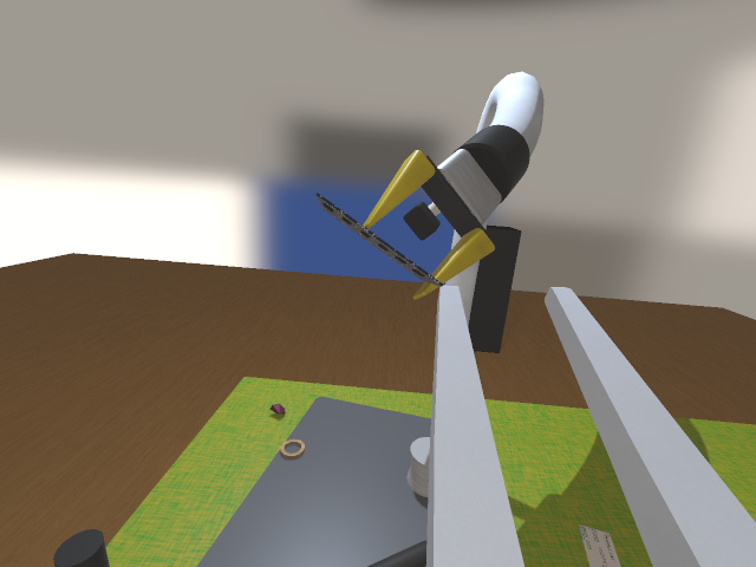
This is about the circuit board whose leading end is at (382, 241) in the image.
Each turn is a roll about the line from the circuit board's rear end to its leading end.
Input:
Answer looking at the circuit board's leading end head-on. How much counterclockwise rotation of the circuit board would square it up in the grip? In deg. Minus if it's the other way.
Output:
-15
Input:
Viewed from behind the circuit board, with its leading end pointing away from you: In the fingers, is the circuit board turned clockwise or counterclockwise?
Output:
Clockwise
